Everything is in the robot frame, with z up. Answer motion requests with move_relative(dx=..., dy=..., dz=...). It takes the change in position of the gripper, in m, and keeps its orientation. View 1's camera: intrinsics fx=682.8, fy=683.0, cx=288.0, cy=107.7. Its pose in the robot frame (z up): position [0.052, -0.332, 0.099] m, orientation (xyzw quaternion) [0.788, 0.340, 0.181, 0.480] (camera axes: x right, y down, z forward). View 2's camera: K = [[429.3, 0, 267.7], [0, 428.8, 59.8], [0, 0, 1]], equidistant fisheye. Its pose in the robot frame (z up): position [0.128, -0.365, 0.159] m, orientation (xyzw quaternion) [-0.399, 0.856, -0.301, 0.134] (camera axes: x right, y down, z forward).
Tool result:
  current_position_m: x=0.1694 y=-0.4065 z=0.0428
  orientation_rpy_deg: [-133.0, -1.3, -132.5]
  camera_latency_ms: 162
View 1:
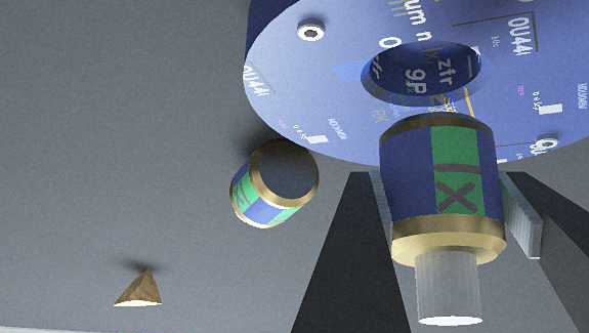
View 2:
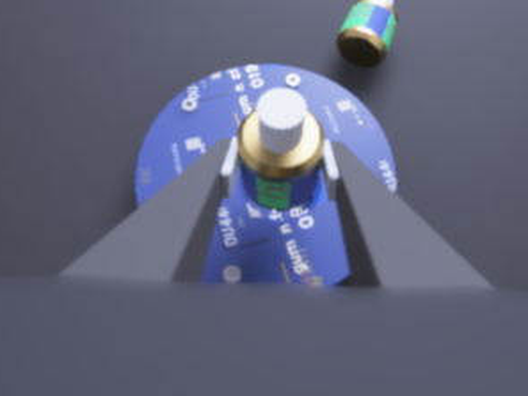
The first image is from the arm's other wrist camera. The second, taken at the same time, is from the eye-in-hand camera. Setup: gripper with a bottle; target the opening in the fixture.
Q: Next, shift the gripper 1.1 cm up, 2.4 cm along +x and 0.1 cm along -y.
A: move_relative(dx=0.0240, dy=-0.0010, dz=0.0110)
